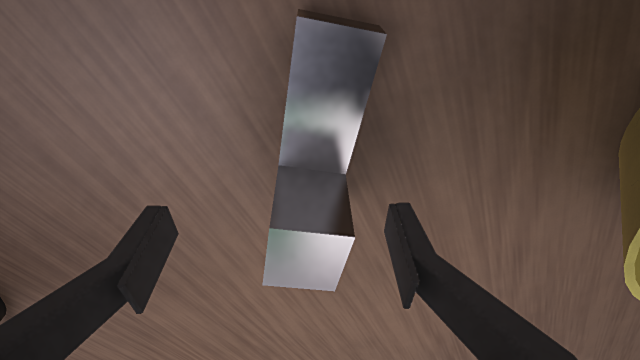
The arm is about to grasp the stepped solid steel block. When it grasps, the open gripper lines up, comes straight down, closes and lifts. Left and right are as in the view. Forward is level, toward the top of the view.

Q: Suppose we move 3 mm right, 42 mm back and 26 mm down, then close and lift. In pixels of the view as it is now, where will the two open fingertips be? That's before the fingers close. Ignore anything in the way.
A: [228, 244] and [370, 242]

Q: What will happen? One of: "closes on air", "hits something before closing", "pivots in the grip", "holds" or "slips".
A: holds

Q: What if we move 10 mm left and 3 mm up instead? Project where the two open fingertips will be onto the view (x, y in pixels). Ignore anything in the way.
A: [136, 227] and [355, 224]

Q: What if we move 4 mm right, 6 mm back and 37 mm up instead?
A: [141, 355] and [431, 349]

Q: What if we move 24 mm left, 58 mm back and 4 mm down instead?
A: [160, 308] and [311, 305]

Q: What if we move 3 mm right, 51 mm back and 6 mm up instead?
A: [214, 320] and [378, 317]

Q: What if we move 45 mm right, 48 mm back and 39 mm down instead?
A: [319, 230] and [446, 229]

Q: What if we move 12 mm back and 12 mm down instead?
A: [195, 219] and [375, 217]
